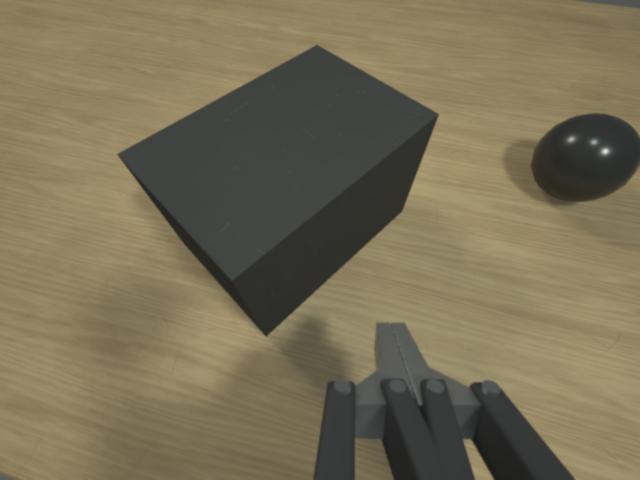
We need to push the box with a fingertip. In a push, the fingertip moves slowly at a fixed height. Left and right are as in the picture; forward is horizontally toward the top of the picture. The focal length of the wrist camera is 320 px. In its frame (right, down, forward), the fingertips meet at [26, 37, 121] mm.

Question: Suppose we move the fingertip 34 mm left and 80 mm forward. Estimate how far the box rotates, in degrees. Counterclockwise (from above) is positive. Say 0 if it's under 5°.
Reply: 0

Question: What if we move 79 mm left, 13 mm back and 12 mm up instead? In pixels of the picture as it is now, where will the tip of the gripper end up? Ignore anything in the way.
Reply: [156, 367]

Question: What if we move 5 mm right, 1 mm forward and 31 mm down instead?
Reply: [388, 349]

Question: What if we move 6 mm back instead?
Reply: [390, 352]

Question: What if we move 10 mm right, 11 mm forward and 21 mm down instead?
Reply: [399, 322]

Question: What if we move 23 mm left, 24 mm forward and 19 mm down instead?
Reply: [327, 294]

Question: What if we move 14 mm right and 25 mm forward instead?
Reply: [416, 276]

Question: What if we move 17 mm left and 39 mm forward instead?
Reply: [339, 245]
